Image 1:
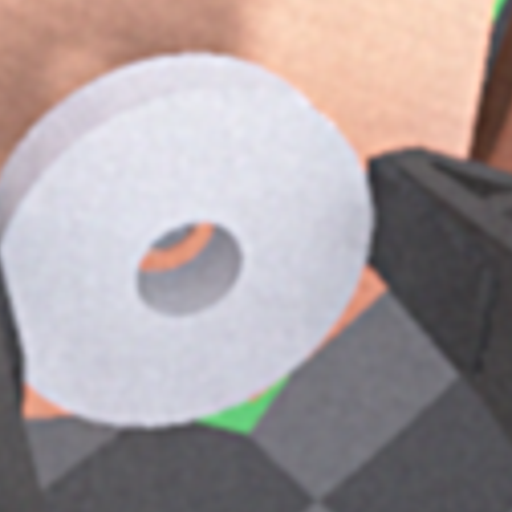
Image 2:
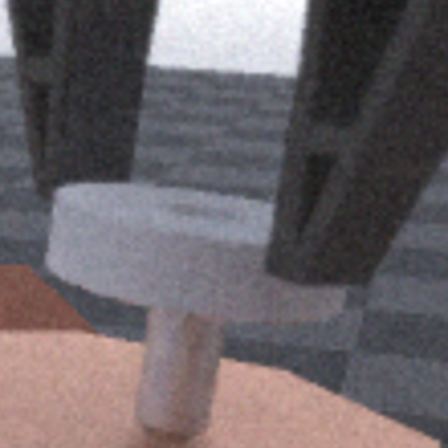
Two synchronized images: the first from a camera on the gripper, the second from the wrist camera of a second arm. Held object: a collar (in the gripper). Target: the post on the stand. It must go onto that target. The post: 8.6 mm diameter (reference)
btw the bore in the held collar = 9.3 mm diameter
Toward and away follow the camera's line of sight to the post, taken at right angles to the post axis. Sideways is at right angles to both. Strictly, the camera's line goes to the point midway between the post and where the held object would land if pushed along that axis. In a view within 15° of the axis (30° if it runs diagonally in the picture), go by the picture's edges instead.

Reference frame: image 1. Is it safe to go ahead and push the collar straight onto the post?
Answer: Yes. It's lined up and straight, so push it straight on.
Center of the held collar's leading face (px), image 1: (165, 226)
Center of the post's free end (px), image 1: (163, 221)
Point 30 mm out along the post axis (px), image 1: (273, 419)
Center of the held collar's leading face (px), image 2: (193, 284)
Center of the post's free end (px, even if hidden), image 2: (192, 290)
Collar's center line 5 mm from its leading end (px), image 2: (201, 240)
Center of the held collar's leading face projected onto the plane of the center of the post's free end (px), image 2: (192, 290)
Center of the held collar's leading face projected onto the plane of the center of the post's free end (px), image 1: (163, 222)
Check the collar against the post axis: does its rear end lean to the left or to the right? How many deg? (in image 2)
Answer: 0.1 degrees right
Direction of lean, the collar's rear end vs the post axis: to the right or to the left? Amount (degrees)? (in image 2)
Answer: 0.1 degrees right
